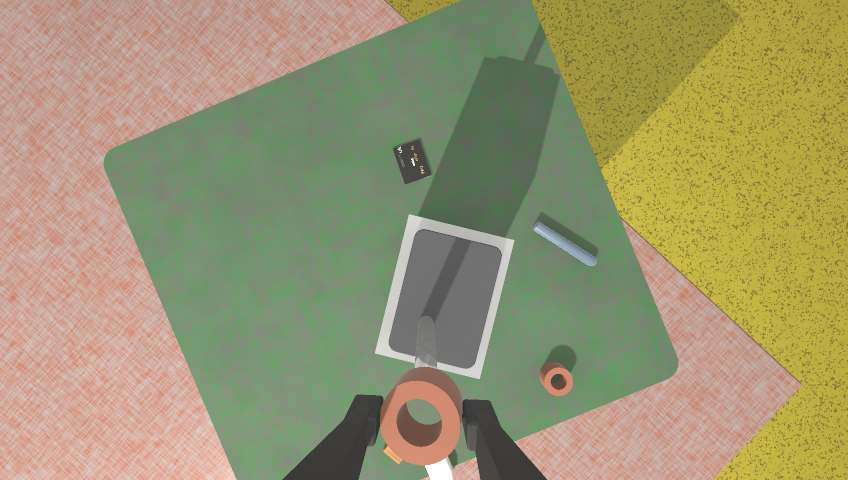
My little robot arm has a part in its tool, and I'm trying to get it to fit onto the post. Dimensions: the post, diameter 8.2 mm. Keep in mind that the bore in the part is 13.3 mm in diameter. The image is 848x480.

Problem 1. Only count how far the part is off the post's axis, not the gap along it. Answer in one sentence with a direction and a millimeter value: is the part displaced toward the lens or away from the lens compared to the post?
It is displaced 7.6 mm away from the lens.

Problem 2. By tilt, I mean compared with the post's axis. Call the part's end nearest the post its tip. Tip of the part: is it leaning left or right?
Right.

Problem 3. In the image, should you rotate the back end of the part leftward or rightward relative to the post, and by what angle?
Rightward, 10°

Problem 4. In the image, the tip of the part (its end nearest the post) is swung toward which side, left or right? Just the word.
right

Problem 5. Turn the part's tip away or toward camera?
toward

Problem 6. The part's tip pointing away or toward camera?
away
